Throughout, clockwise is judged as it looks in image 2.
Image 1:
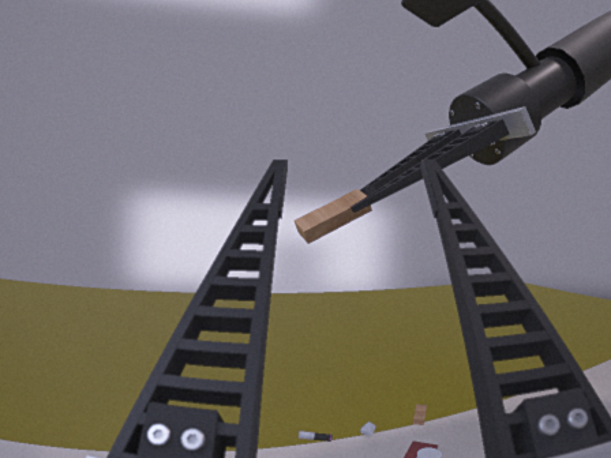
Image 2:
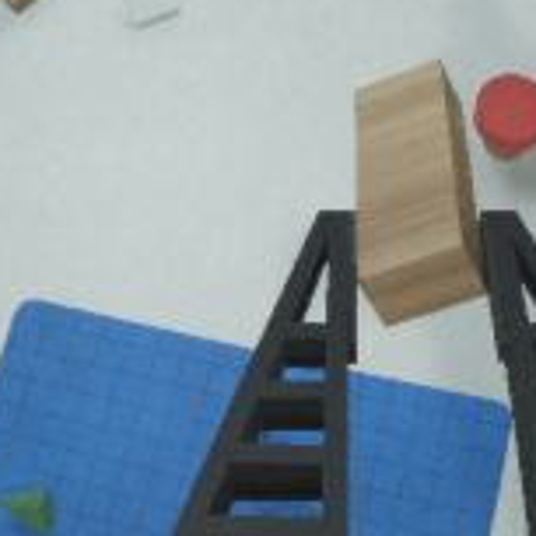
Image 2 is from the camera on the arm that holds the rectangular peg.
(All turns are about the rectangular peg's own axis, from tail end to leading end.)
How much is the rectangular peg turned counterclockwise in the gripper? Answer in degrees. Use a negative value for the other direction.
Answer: 25
